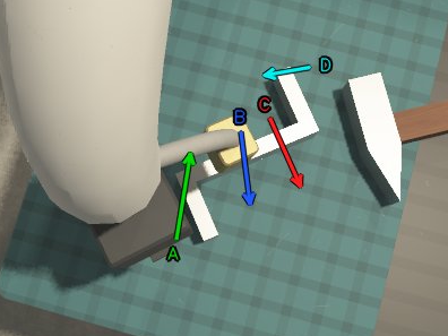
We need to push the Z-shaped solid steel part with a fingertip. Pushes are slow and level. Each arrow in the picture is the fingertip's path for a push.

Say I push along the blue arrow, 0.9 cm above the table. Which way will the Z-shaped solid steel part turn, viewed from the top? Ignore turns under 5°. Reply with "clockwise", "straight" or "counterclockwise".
straight

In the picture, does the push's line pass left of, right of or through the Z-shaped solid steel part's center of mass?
Through it

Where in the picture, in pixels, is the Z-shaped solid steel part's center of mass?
(246, 155)

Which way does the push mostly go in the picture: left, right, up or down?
down

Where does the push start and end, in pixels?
From (241, 132) to (249, 203)
